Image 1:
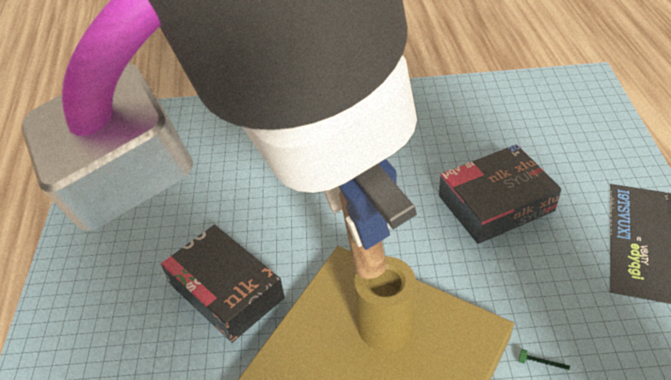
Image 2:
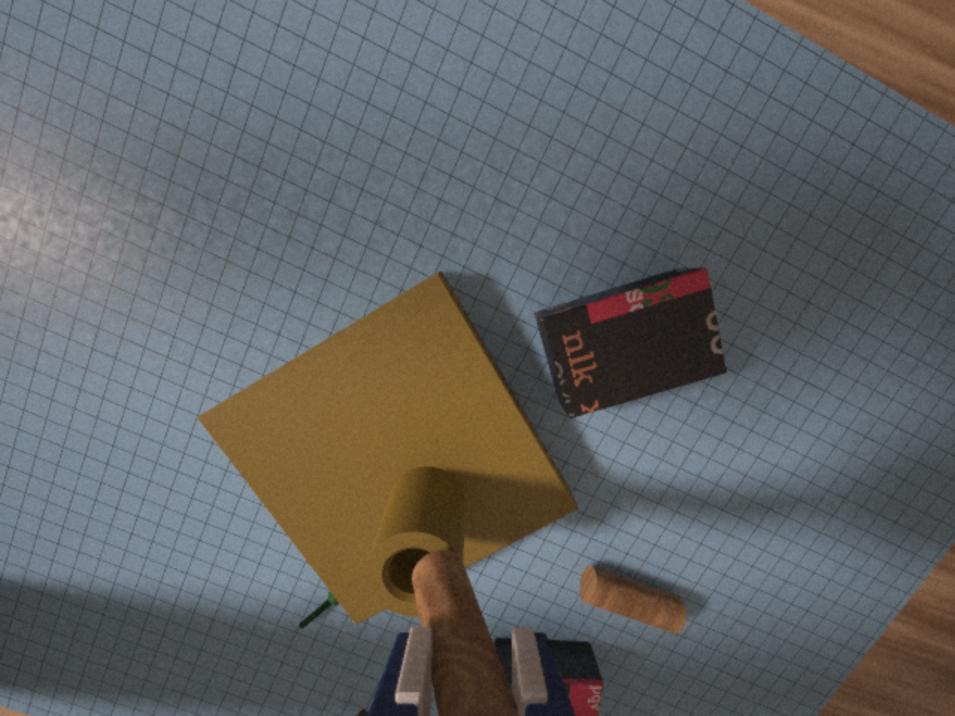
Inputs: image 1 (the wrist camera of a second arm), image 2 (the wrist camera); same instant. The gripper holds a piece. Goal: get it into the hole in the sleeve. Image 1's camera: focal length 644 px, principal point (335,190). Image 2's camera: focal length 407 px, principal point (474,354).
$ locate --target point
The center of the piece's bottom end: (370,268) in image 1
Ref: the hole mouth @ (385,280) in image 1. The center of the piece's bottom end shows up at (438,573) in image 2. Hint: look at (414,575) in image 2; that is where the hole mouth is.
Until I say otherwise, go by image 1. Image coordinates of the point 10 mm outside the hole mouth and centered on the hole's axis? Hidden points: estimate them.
(385,267)
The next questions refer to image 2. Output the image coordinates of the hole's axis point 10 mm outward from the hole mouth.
(409,602)
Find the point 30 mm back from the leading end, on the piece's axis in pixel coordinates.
(466,671)
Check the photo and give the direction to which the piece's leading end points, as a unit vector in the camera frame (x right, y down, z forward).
[-0.28, -0.20, 0.94]
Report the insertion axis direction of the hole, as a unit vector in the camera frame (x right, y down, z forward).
[-0.01, -0.20, 0.98]
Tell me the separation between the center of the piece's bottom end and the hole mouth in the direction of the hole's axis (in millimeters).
3.5 mm
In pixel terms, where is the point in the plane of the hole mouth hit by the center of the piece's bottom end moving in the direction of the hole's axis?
(439,564)
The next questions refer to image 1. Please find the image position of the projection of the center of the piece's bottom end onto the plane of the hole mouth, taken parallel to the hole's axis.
(370,272)
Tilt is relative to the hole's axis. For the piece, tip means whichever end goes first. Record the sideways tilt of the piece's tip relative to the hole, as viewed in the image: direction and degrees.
Right, 7°
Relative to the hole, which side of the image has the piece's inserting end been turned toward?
Right
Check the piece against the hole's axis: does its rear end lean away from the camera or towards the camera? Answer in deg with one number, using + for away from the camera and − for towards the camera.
+14
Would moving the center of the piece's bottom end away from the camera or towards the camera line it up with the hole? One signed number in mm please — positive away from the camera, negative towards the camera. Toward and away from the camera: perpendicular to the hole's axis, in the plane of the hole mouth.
-4.7
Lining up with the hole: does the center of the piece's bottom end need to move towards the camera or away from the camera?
Towards
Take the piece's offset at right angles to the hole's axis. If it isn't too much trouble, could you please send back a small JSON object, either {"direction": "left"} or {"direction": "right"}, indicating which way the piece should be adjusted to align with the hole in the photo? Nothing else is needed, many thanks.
{"direction": "right"}
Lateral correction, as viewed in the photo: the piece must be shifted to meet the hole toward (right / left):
Right
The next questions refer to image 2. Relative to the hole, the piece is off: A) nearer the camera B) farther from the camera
A
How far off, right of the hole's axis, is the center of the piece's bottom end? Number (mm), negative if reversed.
+6.8
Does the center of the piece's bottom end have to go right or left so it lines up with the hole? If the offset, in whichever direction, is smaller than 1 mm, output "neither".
Left
